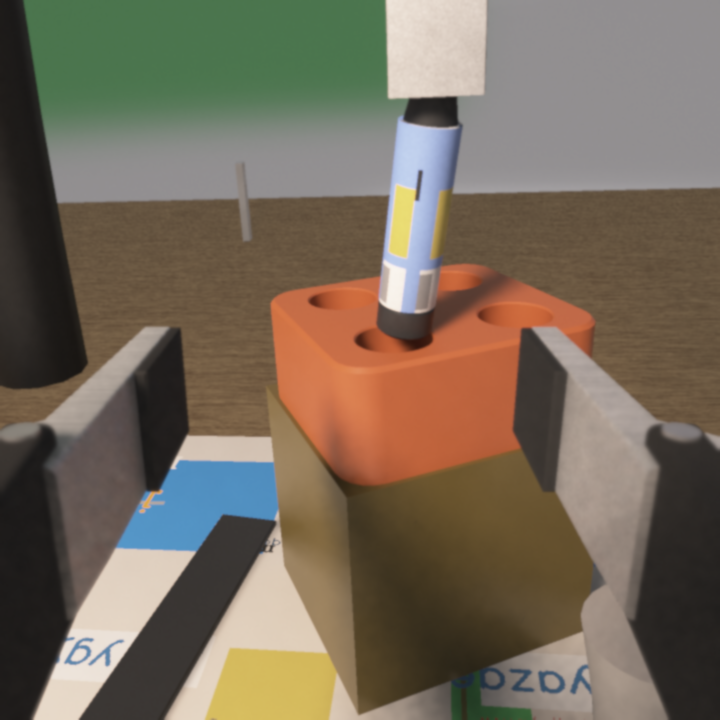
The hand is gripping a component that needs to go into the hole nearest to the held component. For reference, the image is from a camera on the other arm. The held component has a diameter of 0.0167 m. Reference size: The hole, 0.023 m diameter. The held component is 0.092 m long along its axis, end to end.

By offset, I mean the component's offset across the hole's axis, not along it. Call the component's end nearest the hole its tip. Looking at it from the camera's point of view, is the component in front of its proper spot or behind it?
behind
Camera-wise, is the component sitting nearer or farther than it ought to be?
farther
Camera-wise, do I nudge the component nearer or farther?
nearer
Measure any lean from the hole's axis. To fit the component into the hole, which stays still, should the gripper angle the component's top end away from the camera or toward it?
Angle the top end 6 degrees away from the camera.
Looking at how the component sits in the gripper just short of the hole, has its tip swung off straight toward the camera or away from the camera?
Its tip has swung 6° away from the camera.
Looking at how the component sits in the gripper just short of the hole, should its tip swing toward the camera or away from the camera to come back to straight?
Its tip should swing 6° toward the camera.
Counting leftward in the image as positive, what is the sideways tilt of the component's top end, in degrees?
-7°
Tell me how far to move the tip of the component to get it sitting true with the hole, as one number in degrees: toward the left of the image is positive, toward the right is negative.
-7°
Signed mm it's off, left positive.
-3 mm
